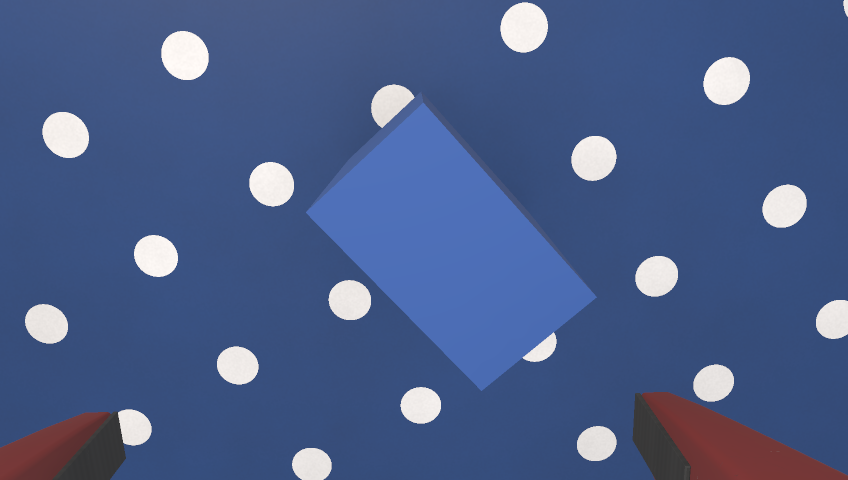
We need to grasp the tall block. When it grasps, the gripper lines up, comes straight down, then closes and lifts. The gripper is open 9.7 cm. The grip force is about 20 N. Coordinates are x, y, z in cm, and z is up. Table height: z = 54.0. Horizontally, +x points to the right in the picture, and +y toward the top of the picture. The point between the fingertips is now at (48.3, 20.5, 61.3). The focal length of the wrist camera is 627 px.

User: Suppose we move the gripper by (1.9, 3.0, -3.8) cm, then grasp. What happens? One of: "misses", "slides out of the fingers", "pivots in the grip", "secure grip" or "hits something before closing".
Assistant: secure grip

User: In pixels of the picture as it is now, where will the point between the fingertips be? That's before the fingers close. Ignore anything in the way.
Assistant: (468, 225)

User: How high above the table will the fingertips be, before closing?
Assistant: 3.5 cm

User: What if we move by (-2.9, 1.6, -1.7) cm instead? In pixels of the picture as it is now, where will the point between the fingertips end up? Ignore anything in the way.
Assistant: (242, 313)

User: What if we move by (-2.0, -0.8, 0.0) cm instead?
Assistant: (277, 465)

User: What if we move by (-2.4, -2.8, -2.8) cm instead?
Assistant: (286, 467)

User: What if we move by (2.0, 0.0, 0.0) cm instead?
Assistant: (485, 425)
